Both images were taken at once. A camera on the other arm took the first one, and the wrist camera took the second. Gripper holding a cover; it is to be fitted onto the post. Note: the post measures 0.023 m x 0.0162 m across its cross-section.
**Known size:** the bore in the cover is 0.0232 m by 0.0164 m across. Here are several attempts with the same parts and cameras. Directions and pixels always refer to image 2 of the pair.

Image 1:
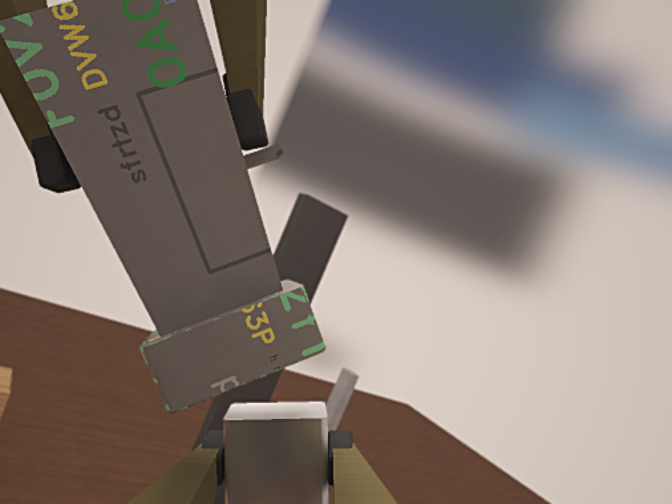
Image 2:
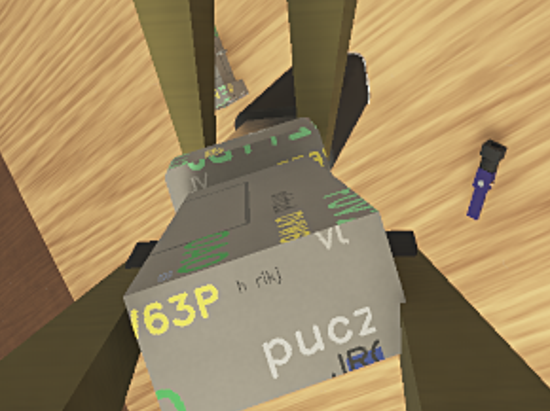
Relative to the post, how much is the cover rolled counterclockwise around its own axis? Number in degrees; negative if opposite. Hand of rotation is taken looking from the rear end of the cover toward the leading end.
+8

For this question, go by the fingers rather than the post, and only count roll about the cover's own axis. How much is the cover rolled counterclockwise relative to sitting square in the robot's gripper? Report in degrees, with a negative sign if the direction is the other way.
+14

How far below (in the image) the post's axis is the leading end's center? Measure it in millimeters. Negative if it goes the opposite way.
-4.2

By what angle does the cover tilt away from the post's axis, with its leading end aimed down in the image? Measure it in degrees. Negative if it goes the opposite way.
+9
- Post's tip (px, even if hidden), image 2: (245, 190)
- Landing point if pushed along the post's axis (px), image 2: (269, 175)

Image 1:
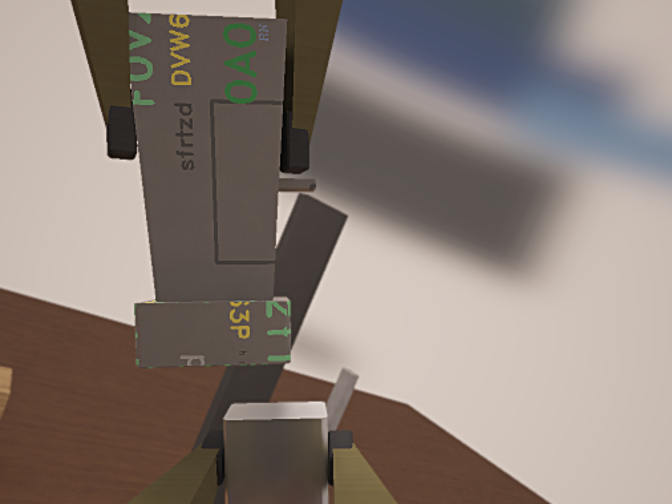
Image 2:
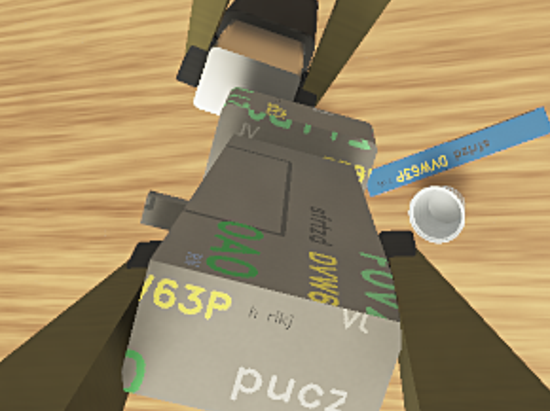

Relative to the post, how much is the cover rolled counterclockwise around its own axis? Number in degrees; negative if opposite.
+3

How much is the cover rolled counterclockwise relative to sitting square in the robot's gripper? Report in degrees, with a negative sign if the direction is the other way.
-18

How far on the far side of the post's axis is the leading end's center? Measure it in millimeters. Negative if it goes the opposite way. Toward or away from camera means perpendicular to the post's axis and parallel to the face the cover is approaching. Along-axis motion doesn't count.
+10.2

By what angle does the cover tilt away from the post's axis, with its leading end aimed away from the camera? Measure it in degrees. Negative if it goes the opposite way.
+1
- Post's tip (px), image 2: (246, 91)
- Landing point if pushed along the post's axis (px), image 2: (290, 142)
